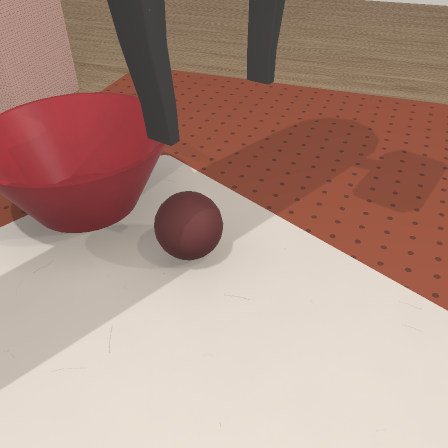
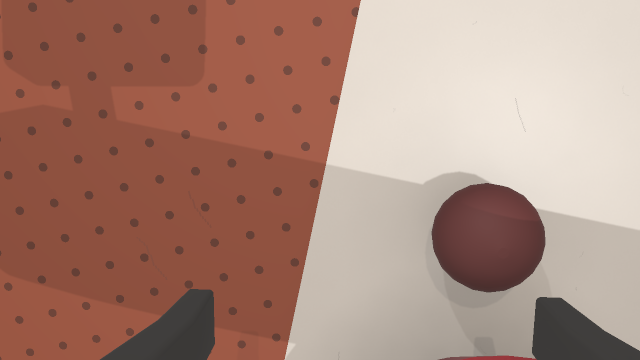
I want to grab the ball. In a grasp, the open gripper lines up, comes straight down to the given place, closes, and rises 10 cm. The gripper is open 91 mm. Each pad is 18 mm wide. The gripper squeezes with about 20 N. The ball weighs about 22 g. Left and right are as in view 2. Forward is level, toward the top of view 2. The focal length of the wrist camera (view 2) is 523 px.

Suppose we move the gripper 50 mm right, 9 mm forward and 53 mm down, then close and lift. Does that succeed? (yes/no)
yes
